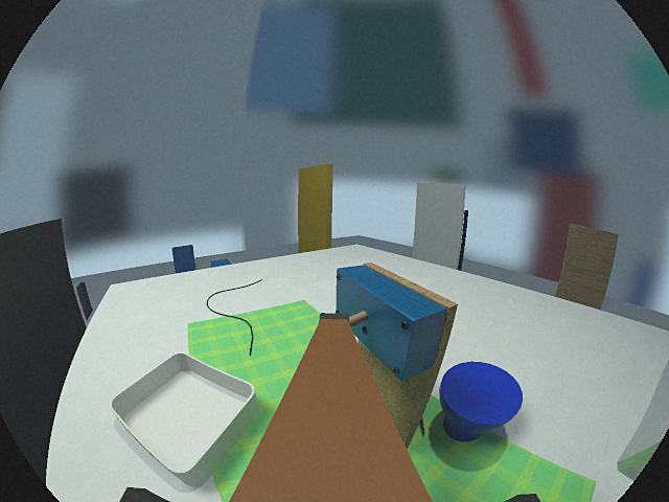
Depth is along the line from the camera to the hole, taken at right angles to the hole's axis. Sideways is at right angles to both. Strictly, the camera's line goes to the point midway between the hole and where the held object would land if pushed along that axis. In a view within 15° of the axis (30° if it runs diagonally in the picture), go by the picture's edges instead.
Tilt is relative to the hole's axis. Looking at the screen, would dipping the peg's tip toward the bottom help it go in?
Yes

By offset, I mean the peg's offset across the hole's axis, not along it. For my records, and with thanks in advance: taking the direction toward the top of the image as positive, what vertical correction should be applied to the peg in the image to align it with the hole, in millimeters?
-10 mm

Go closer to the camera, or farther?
Farther.
